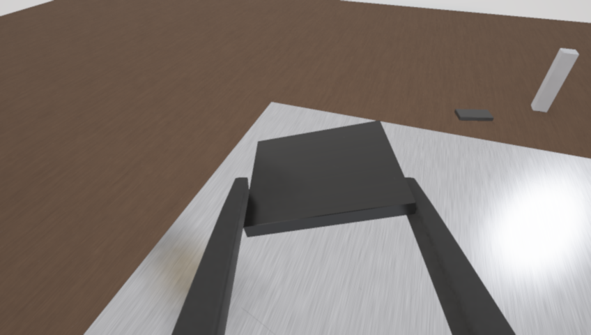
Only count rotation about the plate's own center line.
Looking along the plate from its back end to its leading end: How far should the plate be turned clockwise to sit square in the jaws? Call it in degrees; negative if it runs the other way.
+11
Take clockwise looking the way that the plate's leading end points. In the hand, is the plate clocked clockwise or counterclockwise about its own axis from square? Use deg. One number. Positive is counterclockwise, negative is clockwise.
+11
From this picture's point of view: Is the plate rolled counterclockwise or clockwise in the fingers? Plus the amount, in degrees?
counterclockwise, 11°
